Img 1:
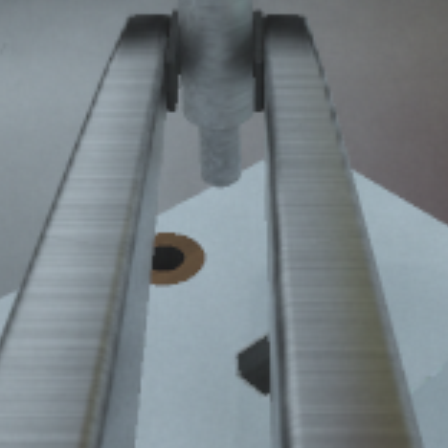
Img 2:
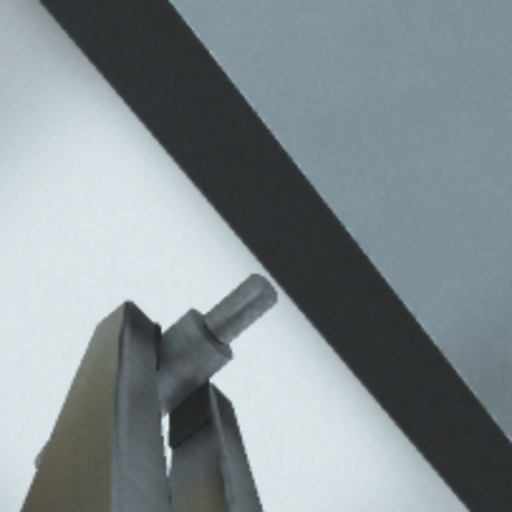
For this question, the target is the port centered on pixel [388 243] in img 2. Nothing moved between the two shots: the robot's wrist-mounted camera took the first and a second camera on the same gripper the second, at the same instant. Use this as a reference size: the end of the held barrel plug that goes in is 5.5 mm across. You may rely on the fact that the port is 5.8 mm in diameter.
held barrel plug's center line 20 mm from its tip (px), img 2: [166, 372]
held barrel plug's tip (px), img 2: [268, 284]
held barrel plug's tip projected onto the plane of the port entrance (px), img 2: [357, 211]
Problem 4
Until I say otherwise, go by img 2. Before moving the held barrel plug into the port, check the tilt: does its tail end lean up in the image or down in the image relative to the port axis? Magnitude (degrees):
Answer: down, 1 degree
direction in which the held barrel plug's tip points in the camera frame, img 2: [0.74, -0.65, -0.20]
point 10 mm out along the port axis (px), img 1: [162, 200]
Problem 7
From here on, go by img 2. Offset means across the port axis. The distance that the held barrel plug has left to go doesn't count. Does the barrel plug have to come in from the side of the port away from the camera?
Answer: No
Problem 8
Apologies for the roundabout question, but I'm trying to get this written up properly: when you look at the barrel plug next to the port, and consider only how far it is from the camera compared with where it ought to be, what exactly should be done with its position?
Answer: Move it farther from the camera
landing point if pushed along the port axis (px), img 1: [221, 276]
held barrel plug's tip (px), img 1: [221, 179]
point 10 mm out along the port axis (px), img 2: [335, 287]
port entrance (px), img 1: [164, 258]
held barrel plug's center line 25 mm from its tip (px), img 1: [215, 14]
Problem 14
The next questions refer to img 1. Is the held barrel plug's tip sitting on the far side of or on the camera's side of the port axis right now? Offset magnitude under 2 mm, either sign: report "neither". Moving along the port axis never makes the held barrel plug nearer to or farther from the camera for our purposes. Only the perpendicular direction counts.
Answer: camera's side
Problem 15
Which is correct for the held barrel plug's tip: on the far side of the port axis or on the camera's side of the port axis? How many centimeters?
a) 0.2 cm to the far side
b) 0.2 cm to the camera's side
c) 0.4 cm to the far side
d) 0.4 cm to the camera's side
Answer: d
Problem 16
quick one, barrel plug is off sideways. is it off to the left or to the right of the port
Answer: to the right
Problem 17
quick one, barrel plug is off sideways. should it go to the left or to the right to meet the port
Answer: to the left
